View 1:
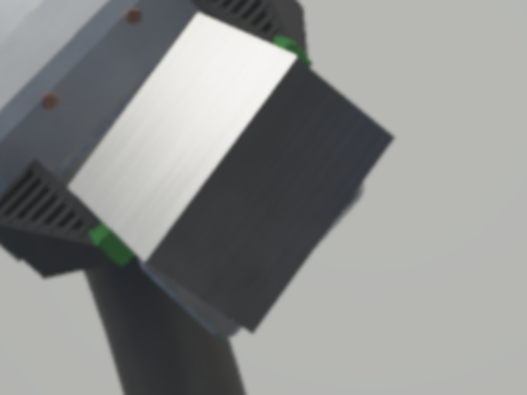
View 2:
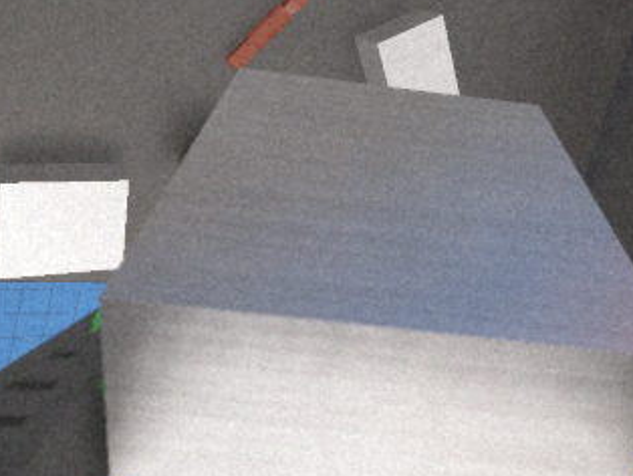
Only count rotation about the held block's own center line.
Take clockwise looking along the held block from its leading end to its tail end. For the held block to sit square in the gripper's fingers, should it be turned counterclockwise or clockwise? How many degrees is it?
7° clockwise
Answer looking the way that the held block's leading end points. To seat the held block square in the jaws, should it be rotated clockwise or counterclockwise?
Counterclockwise
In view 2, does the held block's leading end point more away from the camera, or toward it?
Away
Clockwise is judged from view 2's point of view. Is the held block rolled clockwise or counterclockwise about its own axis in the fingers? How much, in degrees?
7° clockwise
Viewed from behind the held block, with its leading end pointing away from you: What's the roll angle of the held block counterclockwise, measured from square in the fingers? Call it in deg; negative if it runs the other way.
-7
